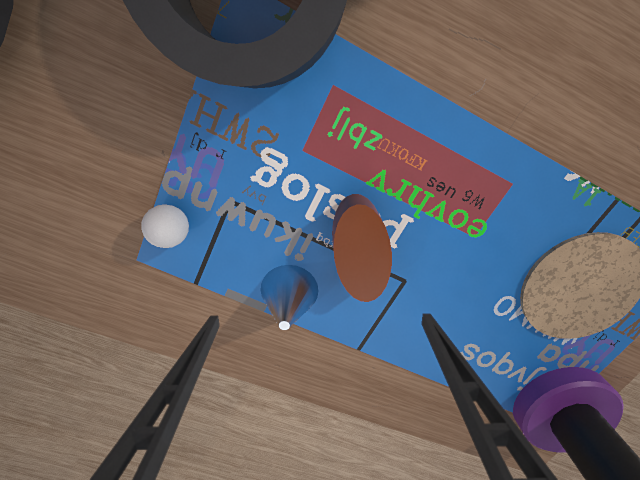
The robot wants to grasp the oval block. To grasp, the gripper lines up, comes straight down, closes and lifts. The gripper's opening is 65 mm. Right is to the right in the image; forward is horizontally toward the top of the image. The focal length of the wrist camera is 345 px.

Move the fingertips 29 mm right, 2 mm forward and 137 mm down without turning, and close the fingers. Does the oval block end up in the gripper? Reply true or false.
false

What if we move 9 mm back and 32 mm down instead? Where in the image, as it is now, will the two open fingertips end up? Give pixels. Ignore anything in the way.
(241, 291) and (398, 289)

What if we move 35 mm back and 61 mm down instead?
(257, 305) and (381, 304)
